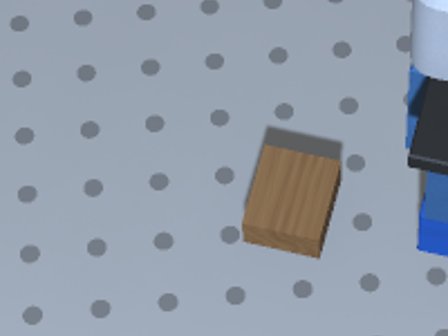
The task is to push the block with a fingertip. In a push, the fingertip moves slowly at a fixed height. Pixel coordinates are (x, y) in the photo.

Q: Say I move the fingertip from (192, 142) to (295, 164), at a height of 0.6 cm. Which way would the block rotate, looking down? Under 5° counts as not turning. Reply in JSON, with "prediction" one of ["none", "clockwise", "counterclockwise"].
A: {"prediction": "clockwise"}
